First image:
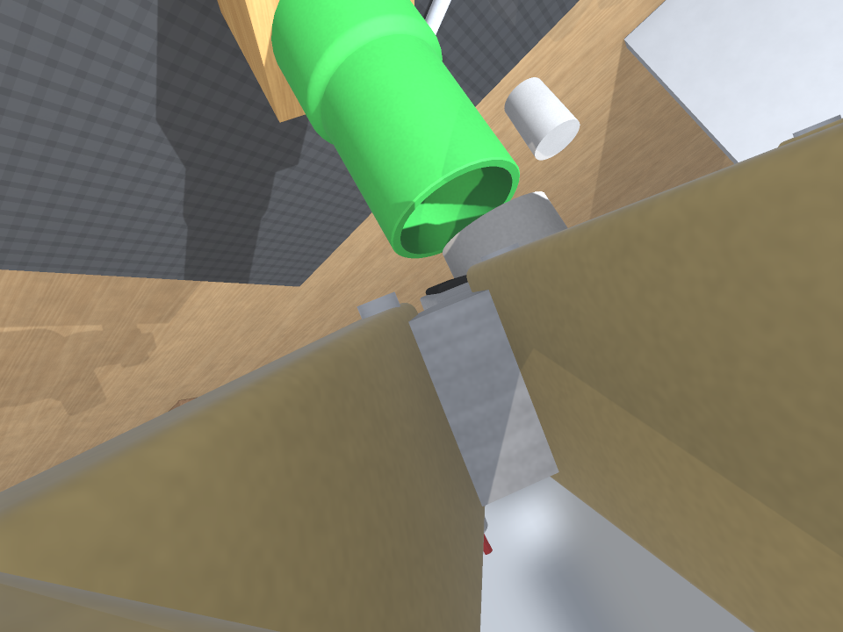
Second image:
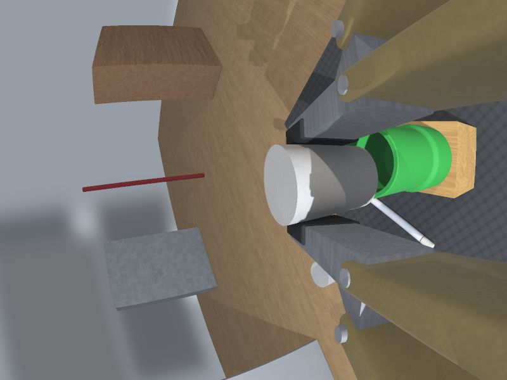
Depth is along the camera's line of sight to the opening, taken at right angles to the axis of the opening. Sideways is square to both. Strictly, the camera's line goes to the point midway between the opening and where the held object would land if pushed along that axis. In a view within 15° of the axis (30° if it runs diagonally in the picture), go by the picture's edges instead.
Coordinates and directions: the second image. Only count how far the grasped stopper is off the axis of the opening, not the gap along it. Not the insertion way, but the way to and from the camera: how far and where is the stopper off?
2 mm too far from the camera

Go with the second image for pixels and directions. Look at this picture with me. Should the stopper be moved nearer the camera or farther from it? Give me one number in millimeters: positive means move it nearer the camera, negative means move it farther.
+2 mm

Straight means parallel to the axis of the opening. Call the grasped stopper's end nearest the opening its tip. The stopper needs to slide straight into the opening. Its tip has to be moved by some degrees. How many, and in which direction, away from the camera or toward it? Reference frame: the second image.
10 degrees, away from the camera.

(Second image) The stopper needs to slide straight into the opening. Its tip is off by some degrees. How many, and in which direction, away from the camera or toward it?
10 degrees, toward the camera.

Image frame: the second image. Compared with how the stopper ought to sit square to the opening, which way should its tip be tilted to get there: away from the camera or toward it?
Away from the camera

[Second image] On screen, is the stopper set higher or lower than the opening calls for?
lower
